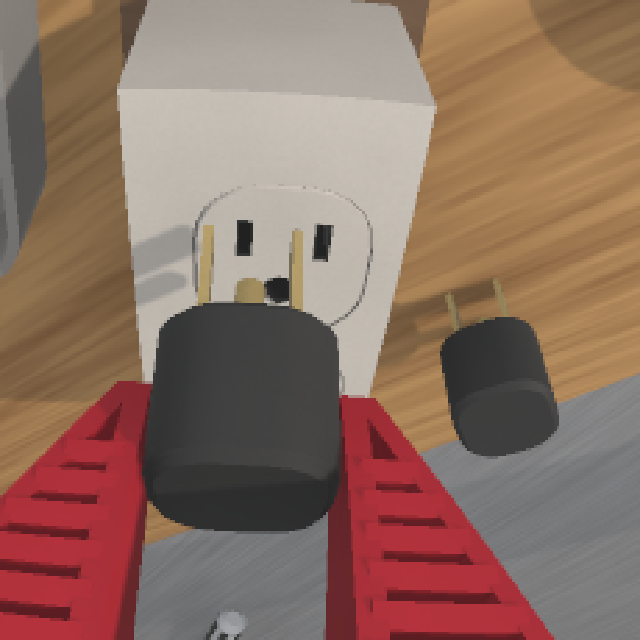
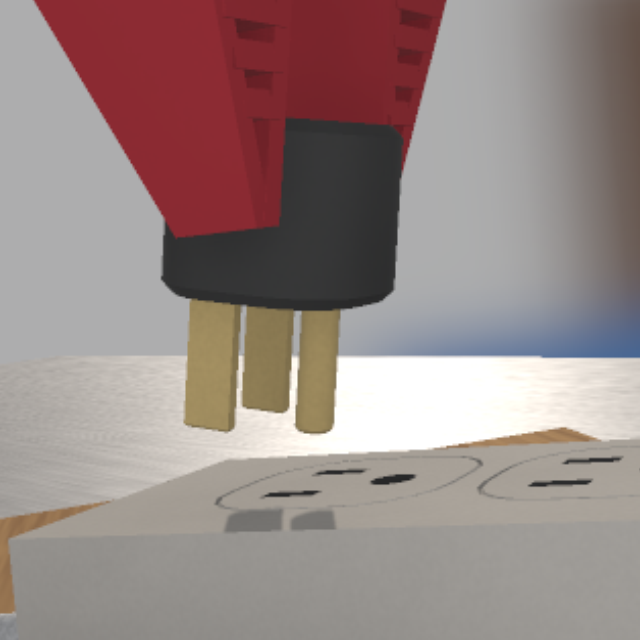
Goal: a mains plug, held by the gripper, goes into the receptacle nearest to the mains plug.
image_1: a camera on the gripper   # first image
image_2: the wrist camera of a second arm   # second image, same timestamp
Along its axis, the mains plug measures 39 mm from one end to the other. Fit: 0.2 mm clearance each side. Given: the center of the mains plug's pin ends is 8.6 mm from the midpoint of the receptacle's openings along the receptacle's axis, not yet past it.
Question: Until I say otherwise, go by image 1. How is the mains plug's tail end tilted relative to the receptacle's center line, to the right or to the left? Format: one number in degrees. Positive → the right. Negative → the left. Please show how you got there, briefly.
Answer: Tip at (251, 261)
30 mm back along its center line: (243, 440)
If it were straight, that would be at (246, 417)
The difference has a component of 3.7 px to the left
At about 7.79 px/mm, that's 3.7 / 7.79 = 0.5 mm
Its tail end leans asin(0.5 / 30) = 1° that way, so its tip points to the right
So: -1

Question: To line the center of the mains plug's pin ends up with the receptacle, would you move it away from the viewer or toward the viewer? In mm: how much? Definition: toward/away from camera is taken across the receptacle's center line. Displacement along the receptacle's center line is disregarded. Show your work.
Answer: Image 1: tip at (251, 261), receptacle at (281, 264)
Image 2: tip at (273, 424), receptacle at (352, 481)
Let g be the gap along the axis, d the offset away from image 1's camera, and s the offset to the right in image 1
s ≈ -4.7 mm
In image 1 it looks -0.4 mm out along the axis: 0.65 g + 0.76 d + 0.02 s = -0.4
In image 2 it looks 8.4 mm out along the axis: 0.98 g - 0.08 d + 0.16 s = 8.4
Solving: g = 8.7 mm, d = -7.8 mm
So: 7.8 mm away

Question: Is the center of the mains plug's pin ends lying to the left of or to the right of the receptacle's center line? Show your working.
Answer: Tip at (251, 261), receptacle at (281, 264)
Gap along the axis ≈ 8.6 mm
Pushed straight in, it lands at (252, 227)
Its miss has a component of 28.9 px to the left
Scale that way ≈ 6.13 px/mm
Offset = 28.9 / 6.13 = 4.7 mm
So: Left

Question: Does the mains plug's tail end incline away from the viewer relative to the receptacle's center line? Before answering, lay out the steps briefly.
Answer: If it were straight, the mains plug would be seen about 40° from end-on
It's seen about 51° from end-on
Its tail end leans 51 - 40 = 11° away from the viewer, so its tip points toward the viewer
So: Yes

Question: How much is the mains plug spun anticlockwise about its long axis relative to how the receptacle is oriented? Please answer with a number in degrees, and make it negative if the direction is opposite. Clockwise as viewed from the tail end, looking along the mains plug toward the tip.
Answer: 0
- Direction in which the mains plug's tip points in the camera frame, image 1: [0.07, -0.90, 0.43]
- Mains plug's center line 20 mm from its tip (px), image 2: (281, 267)
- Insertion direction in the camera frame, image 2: [0.11, 0.99, 0.00]
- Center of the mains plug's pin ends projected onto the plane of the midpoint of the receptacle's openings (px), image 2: (280, 492)
